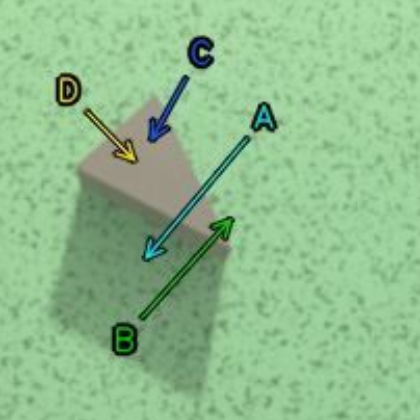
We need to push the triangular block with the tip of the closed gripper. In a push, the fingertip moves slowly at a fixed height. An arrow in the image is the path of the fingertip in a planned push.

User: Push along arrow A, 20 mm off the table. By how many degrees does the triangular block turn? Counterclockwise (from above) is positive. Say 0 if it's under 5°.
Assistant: -52
